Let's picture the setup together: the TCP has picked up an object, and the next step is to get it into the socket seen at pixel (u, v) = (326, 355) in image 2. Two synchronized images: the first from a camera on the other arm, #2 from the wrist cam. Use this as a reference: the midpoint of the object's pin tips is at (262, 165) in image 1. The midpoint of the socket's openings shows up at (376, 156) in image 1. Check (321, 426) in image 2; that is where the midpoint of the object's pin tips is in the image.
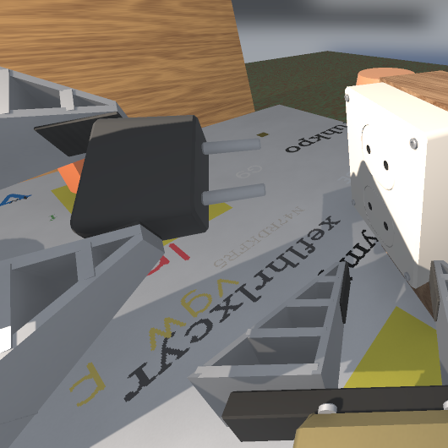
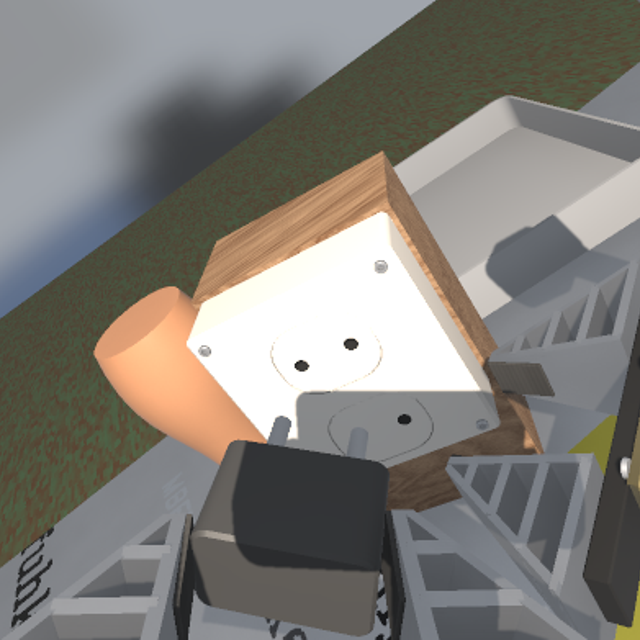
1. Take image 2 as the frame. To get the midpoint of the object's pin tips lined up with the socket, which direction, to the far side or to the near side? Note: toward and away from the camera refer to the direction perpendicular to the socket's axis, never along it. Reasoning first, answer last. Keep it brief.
Image 2: leading end at (321, 426), socket at (326, 355)
Image 1: leading end at (262, 165), socket at (376, 156)
Let g be the gap along the axis, d the offset away from image 2's camera, and s the offset to the right in image 2
s ≈ 0.2 mm
In image 2 it looks 17.4 mm out along the axis: 0.62 g + 0.78 d = 17.4
In image 1 it looks 40.3 mm out along the axis: 0.92 g + 0.36 d - 0.16 s = 40.3
Solving: g = 51.0 mm, d = -18.2 mm
Answer: far side
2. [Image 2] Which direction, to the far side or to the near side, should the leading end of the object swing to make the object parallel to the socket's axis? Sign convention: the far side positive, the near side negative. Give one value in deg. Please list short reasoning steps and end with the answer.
Leading end at (321, 426)
30 mm back along its center line: (295, 529)
If it were straight, that would be at (313, 534)
The difference has a component of 2.0 px to the near side
At about 3.23 px/mm, that's 2.0 / 3.23 = 0.6 mm
Its back end leans asin(0.6 / 30) = 1° that way, so its leading end points to the far side
Answer: -1
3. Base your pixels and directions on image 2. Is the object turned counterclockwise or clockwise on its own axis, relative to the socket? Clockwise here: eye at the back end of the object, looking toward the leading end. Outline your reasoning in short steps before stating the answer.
Across its leading end, its midline runs from (275, 420) to (368, 434)
Matched to the socket, that would run from (282, 439) to (362, 413)
So it's rolled about 33° clockwise
Answer: clockwise
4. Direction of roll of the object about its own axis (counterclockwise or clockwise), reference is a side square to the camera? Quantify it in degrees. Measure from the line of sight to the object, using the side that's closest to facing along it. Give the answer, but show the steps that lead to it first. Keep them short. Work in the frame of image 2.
Across its leading end, its midline runs from (275, 420) to (368, 434)
Square to the camera, that would run from (275, 414) to (367, 439)
So it's rolled about 9° counterclockwise
Answer: counterclockwise, 9°
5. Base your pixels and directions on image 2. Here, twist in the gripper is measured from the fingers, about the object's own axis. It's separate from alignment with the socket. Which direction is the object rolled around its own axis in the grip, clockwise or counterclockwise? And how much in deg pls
0°
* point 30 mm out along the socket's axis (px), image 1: (317, 172)
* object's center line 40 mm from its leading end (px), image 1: (114, 183)
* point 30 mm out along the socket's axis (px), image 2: (321, 420)
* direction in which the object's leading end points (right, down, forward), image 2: [0.19, -0.45, 0.87]
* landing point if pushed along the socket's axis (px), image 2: (329, 309)
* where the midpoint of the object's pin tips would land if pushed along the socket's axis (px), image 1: (387, 137)
